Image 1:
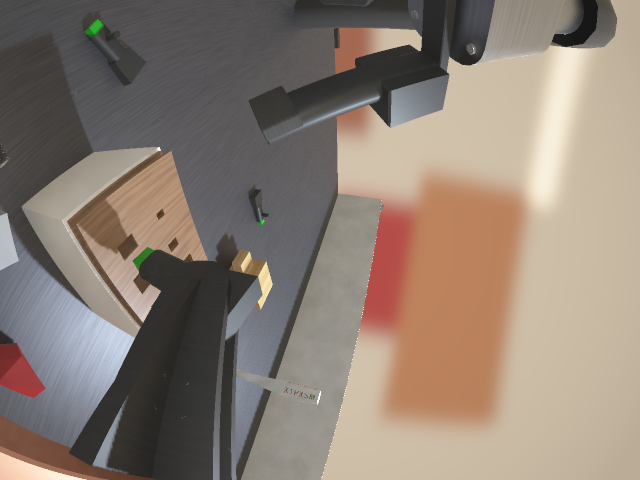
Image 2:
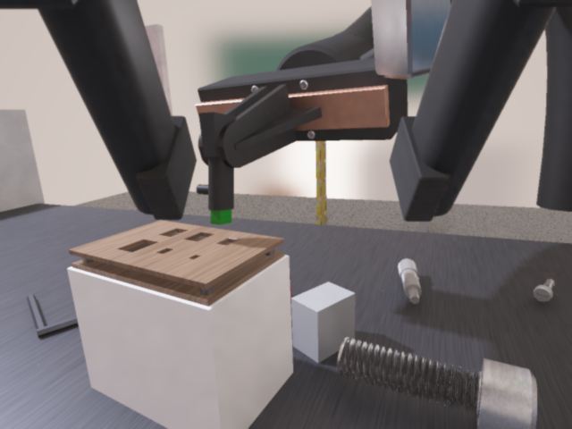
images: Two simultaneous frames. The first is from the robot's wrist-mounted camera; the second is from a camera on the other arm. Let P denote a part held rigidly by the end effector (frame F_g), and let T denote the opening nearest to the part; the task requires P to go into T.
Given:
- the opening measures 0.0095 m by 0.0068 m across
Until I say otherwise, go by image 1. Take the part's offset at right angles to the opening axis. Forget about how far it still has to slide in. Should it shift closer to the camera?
Yes
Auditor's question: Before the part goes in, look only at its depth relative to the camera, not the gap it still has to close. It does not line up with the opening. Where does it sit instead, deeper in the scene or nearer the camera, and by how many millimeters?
Deeper in the scene, 2.7 mm
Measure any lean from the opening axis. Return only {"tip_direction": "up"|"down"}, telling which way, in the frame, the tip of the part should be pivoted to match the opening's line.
{"tip_direction": "down"}
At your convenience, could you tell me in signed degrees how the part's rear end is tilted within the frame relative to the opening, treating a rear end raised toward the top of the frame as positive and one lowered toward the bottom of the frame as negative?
-7.2°
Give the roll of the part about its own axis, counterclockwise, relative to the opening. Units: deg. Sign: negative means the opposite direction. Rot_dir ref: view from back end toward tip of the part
0.0
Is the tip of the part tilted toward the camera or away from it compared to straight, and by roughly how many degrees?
Away from the camera, 4.1°
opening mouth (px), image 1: [128, 246]
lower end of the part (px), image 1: [142, 259]
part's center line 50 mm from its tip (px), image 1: [235, 307]
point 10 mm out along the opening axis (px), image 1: [142, 251]
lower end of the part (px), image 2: [221, 223]
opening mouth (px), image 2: [227, 241]
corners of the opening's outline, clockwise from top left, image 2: [216, 243], [228, 237], [238, 239], [227, 245]
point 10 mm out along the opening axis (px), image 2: [226, 222]
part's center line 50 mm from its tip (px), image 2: [221, 121]
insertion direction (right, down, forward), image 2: [0.04, 0.97, 0.25]
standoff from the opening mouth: 0.87 cm
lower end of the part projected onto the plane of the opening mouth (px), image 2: [222, 239]
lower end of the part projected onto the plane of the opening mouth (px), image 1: [130, 255]
